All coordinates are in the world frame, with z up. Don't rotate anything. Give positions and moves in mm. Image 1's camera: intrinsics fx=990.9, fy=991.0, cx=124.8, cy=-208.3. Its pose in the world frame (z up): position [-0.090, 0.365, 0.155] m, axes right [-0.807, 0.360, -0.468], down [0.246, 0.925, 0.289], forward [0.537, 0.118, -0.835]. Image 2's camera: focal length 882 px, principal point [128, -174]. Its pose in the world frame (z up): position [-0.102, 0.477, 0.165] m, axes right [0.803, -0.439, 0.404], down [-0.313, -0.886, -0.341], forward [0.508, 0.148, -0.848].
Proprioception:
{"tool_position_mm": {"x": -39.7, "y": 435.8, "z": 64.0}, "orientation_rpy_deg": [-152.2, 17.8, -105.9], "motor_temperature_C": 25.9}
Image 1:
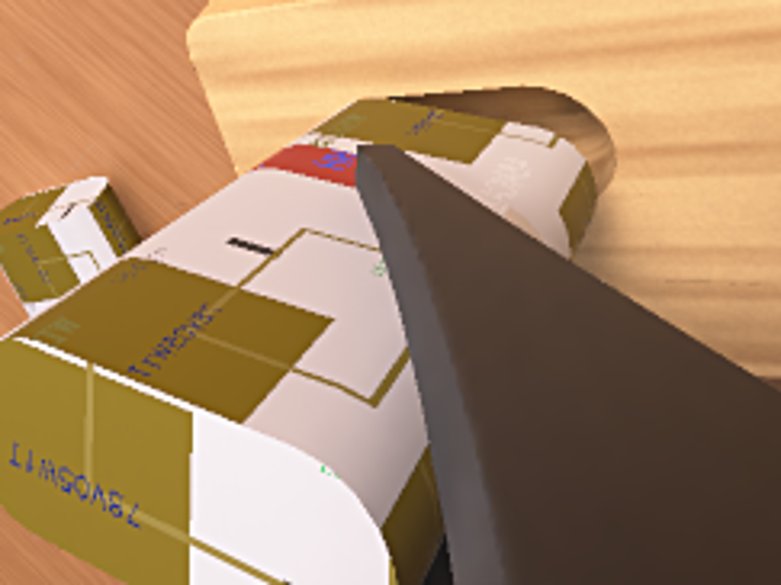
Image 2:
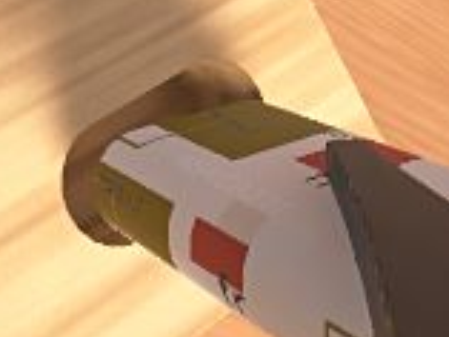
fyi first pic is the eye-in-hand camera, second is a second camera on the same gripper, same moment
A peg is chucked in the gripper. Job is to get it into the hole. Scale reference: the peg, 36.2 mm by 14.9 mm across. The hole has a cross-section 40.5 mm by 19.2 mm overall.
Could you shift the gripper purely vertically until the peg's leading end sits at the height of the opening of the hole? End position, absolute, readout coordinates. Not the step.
{"x": -39.7, "y": 435.8, "z": 56.9}

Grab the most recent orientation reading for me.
[-152.2, 17.8, -105.9]
